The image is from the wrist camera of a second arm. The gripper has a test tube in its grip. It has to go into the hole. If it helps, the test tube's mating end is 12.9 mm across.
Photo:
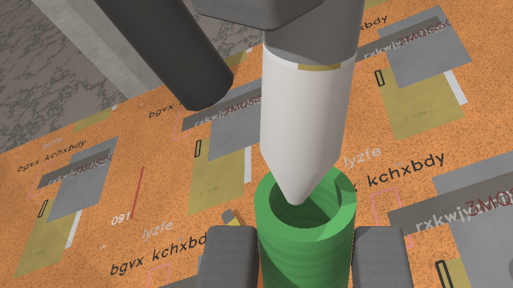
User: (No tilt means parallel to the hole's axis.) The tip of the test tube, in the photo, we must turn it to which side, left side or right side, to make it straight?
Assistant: right

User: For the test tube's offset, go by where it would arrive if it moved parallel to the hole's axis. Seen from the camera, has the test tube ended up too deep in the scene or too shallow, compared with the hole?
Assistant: Too shallow

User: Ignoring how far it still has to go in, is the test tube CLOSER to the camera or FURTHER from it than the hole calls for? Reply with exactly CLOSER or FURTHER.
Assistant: CLOSER

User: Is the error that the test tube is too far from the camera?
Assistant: No

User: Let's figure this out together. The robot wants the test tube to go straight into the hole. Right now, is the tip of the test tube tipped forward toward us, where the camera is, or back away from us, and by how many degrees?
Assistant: Forward toward us, 5 degrees.

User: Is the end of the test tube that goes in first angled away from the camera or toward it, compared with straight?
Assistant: toward

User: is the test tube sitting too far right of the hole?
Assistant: no
